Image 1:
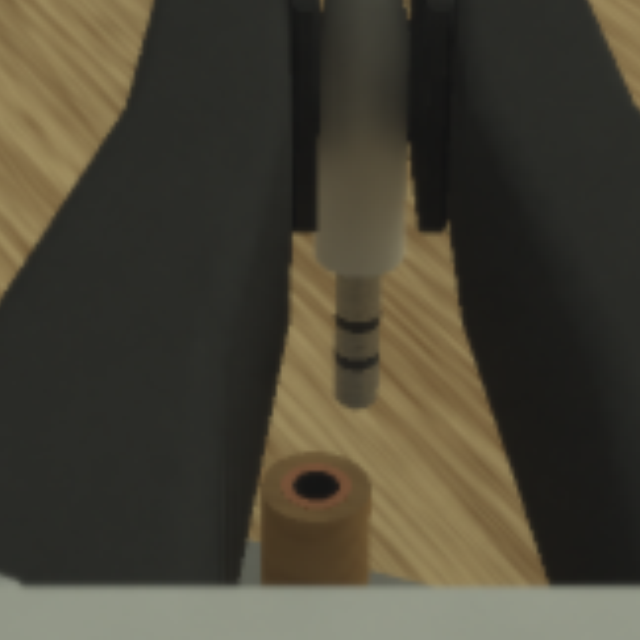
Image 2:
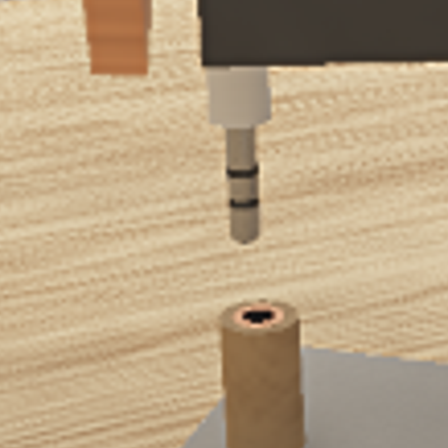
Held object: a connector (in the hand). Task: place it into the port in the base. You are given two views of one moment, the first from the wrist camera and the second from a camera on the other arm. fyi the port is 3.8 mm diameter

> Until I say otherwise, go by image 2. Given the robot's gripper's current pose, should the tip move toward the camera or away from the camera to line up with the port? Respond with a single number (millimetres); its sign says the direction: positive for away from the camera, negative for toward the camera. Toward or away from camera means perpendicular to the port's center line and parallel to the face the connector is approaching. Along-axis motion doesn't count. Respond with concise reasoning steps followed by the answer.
Image 2: tip at (245, 239), port at (258, 316)
Image 1: tip at (355, 400), port at (316, 486)
Let g be the gap along the axis, d the offset away from image 2's camera, and s the offset to the right in image 2
s ≈ -0.9 mm
In image 2 it looks 8.3 mm out along the axis: 0.91 g + 0.41 d = 8.3
In image 1 it looks 3.0 mm across the axis (right is positive): 1.0 d + 0.06 s = 3.0
Solving: g = 7.7 mm, d = 3.1 mm
=> -3.1
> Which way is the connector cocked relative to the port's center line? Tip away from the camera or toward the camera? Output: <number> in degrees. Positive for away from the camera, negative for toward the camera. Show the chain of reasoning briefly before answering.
If it were straight, the connector would be seen about 68° from end-on
It's seen about 68° from end-on
Its rear end leans 68 - 68 = 0°
=> 0
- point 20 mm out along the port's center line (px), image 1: (319, 276)
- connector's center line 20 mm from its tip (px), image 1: (360, 185)
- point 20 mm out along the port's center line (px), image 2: (248, 141)
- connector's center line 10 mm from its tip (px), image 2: (241, 153)
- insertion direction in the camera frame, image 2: [0.06, 0.98, 0.21]
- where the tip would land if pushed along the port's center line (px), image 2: (249, 305)
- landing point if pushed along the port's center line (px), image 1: (353, 477)
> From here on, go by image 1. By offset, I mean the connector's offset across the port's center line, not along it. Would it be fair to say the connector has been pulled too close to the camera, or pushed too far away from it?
pushed
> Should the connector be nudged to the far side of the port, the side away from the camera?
No
